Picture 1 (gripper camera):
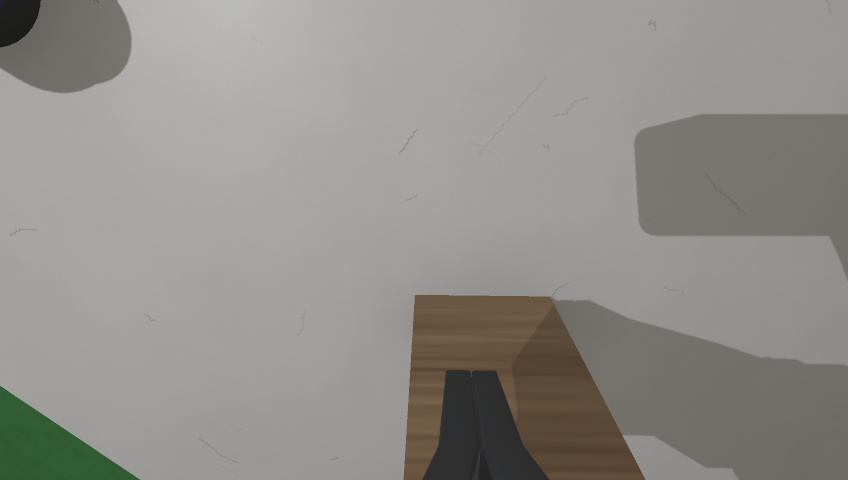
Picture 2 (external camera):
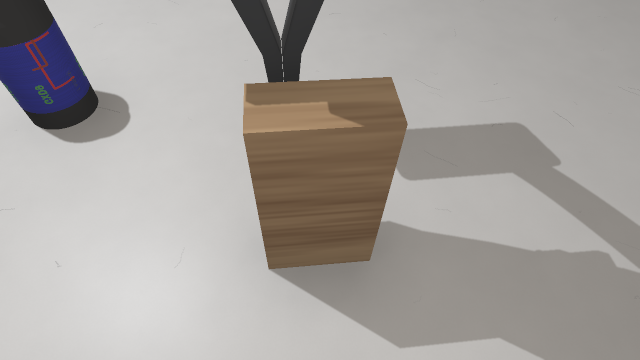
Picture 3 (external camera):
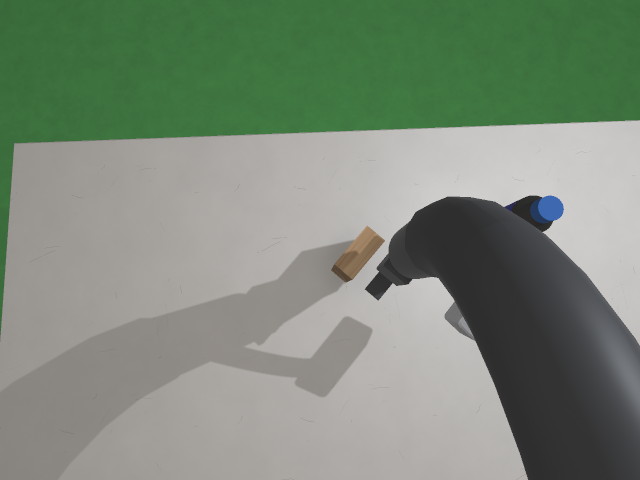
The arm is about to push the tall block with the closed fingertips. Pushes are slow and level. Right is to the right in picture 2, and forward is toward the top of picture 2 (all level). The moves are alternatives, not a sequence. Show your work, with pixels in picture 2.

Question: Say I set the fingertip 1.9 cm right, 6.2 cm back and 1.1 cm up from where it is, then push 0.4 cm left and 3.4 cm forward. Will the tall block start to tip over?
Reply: Center of mass: (319, 189)
Path: (332, 186) to (321, 113)
The push is 9.5 cm up, and the edge of the base is 1.3 cm past the center of mass.
Tipping takes table friction over about 0.1, and most tables have more.
Answer: Yes.

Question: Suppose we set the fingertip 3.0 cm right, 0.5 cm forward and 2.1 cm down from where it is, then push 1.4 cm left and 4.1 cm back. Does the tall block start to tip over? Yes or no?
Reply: Center of mass: (319, 189)
Path: (347, 116) to (318, 182)
The push is 6.4 cm up, and the edge of the base is 1.5 cm past the center of mass.
Tipping takes table friction over about 0.2, and most tables have more.
Answer: Yes

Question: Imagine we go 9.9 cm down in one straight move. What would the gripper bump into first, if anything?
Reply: Path of the gripper's tip: (284, 87) to (291, 211)
Height above the table: 8.4 cm to -1.5 cm
After 8.5 cm, a finger hits the table at (290, 190).
Answer: The table
